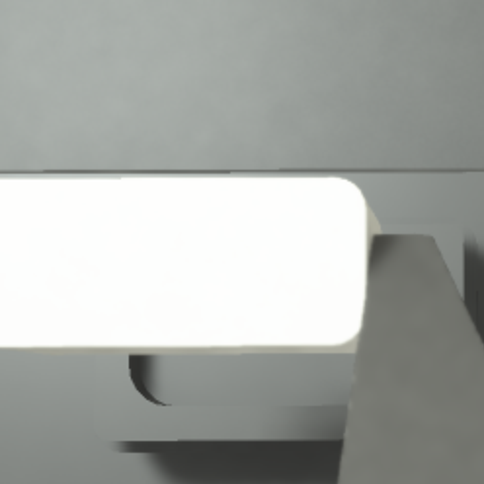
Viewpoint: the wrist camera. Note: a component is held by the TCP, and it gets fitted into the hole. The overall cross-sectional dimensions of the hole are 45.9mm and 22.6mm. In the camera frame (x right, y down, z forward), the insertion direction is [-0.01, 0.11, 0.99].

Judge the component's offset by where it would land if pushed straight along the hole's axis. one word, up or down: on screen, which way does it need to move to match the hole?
down
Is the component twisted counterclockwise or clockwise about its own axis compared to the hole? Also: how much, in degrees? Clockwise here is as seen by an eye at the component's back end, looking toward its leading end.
0°
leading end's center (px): [203, 280]
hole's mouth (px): [280, 331]
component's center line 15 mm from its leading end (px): [175, 268]
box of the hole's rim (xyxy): [128, 257, 430, 406]
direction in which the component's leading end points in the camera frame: [-0.01, 0.11, 0.99]
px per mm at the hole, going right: 6.5
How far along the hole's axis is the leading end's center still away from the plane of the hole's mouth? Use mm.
Can't tell exactly from nearly end-on: roughly 57 to 82 mm. A side view would settle it.
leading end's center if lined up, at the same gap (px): [203, 303]
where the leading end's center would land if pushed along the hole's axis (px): [280, 314]
